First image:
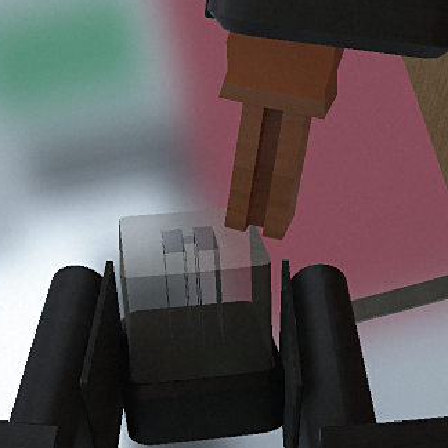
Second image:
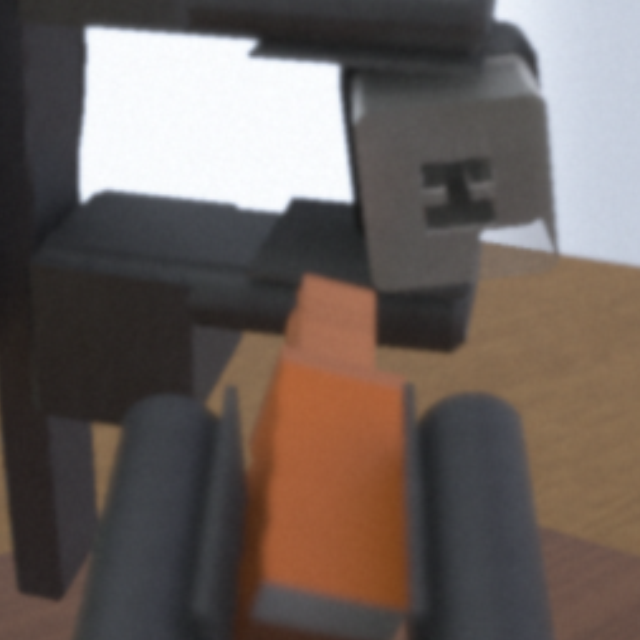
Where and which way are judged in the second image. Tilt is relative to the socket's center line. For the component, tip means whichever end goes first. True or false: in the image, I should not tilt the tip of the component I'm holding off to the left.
False
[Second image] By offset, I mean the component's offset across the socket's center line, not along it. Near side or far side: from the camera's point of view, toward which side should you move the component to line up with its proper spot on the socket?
Near side
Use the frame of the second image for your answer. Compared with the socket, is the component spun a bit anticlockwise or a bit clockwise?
clockwise
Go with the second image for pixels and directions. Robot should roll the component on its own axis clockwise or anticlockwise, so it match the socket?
anticlockwise
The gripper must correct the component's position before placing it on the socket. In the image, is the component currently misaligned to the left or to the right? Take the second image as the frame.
To the left
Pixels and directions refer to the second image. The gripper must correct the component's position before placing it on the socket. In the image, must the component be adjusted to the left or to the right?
To the right
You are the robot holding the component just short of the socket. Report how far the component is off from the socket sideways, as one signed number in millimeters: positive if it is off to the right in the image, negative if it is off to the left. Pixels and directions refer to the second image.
-11.8 mm
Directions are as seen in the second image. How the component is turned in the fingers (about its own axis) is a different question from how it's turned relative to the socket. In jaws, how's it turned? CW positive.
+19°
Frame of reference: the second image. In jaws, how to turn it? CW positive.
-19°
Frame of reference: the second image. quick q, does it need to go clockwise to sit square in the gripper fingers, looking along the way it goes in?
no
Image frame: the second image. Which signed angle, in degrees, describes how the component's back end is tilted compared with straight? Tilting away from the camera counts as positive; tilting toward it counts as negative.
+10°
